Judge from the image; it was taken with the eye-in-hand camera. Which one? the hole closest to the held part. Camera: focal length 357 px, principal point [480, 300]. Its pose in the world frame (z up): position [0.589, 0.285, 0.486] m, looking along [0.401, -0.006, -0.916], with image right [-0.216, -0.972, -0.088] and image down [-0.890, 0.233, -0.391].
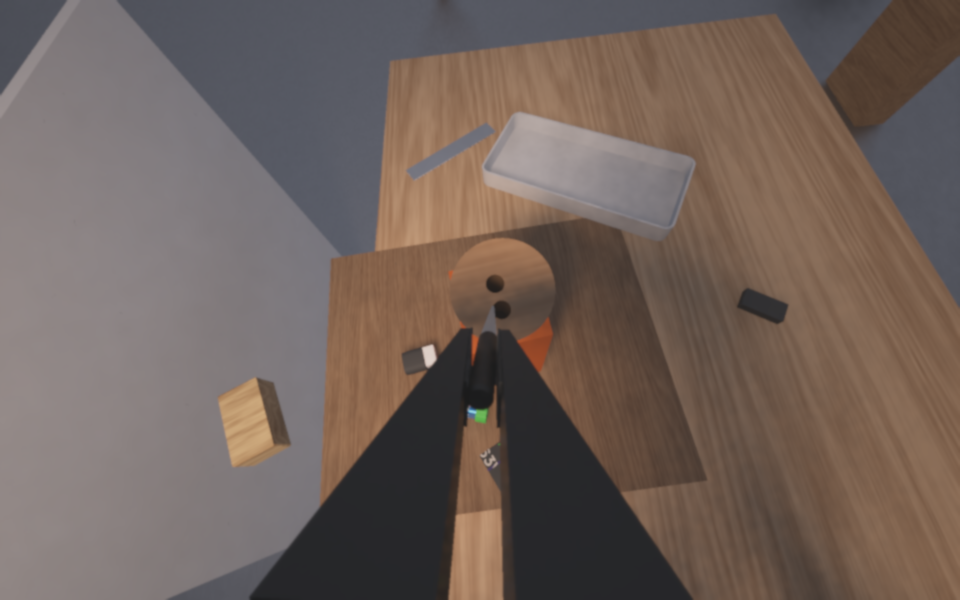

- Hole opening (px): [501, 309]
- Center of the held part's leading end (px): [492, 306]
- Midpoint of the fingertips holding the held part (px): [484, 348]
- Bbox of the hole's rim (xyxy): [492, 300, 511, 319]
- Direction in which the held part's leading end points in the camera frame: [0.07, -0.23, 0.97]
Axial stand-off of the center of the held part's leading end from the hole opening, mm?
Hard to tell when looking along the axis: about 0 to 15 mm. A look from the side would help.
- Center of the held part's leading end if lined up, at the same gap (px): [502, 307]
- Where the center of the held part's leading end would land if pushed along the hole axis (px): [492, 309]
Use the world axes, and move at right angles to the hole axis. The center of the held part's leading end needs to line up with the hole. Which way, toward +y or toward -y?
-y
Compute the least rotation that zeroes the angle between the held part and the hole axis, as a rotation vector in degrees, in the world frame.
[7, 20, 2]
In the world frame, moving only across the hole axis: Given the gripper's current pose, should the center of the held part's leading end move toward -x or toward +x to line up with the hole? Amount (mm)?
-x, 1.2 mm
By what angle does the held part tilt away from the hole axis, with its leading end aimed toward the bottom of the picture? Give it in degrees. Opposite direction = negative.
-22
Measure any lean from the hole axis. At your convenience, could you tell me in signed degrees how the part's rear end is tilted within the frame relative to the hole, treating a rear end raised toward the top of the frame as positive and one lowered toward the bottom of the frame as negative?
-22°
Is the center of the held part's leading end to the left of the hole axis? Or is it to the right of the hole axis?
Left
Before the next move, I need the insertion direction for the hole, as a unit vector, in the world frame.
[0.26, 0.00, -0.97]
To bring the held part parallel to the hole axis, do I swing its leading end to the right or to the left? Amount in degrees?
Left, 3°
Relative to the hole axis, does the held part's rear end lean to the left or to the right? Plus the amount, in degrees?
Left, 3°
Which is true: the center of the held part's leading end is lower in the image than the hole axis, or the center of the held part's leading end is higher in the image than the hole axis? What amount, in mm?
Higher, 0.1 mm
